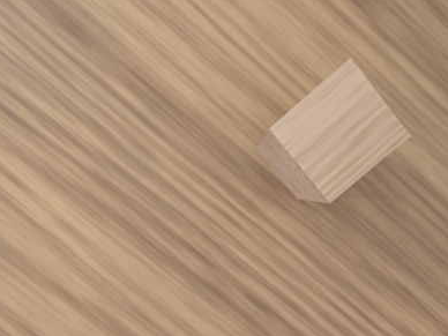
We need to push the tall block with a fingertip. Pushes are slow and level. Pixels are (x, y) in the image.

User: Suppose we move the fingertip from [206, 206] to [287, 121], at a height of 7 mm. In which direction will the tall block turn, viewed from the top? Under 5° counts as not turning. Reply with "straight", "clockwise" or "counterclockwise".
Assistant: clockwise
